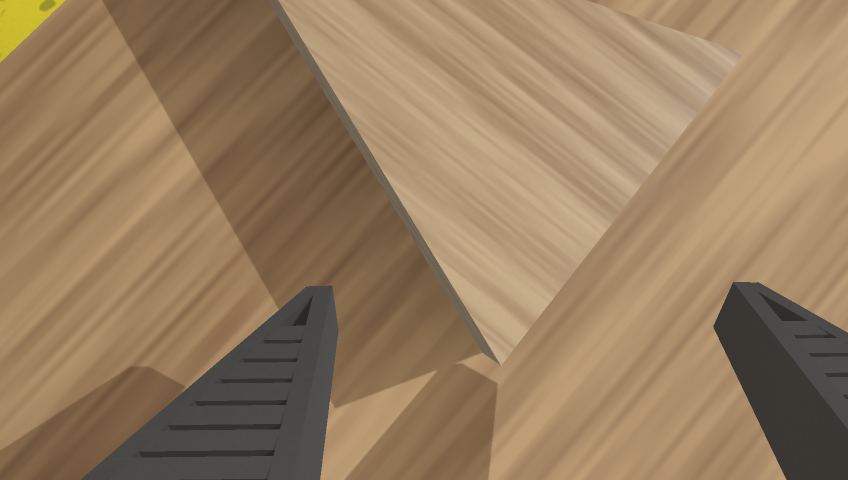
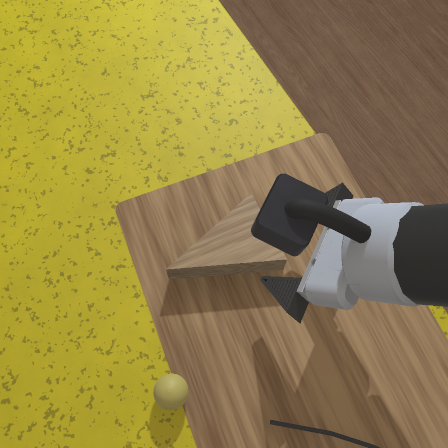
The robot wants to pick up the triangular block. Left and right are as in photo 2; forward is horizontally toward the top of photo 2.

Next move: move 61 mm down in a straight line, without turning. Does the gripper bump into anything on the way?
Yes
